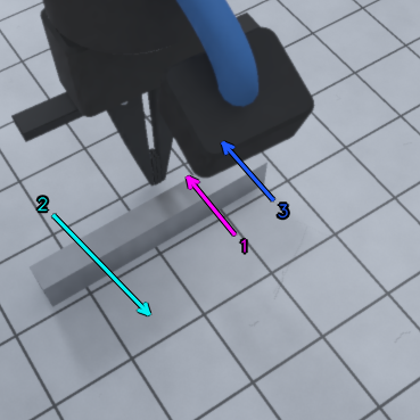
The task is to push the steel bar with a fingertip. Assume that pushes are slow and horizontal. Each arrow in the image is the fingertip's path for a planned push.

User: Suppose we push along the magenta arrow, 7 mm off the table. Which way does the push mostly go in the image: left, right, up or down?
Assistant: up

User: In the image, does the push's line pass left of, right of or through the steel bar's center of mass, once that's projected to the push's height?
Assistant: Right of it

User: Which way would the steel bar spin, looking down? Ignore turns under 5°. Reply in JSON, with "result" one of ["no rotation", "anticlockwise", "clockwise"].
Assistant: {"result": "anticlockwise"}
